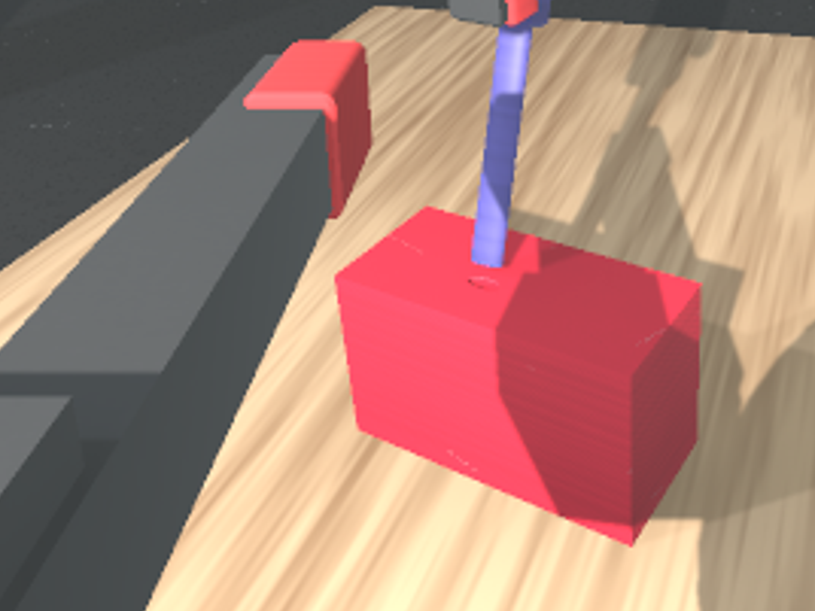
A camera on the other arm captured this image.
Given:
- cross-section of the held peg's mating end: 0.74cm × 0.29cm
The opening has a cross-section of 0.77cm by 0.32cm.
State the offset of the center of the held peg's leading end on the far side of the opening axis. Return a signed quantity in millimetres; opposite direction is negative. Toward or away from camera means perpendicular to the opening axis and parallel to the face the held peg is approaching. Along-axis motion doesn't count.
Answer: 2.3
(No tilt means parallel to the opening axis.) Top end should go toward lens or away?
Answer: toward
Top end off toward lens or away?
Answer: away
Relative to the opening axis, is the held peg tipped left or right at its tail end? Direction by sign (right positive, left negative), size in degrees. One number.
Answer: 11
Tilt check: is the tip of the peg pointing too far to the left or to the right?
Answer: left
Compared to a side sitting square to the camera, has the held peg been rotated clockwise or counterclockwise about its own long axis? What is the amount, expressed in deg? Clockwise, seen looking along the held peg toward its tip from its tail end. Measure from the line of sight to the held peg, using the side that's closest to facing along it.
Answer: Can't tell exactly from this view: somewhere between 25 degrees clockwise and 11 degrees counterclockwise. A closer look or another angle would help.
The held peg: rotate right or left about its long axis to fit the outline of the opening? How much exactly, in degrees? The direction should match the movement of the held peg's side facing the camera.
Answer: Can't tell exactly from this view: probably between 35 degrees left and 2 degrees right. I'd look again from closer, or from another side.
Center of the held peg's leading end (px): [486, 264]
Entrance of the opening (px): [484, 283]
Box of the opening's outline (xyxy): [468, 277, 499, 289]
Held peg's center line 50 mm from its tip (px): [514, 35]
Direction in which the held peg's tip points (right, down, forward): [-0.13, 0.98, 0.15]
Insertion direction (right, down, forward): [0.04, 0.91, 0.42]
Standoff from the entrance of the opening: 3.3 mm
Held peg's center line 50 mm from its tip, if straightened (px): [470, 49]
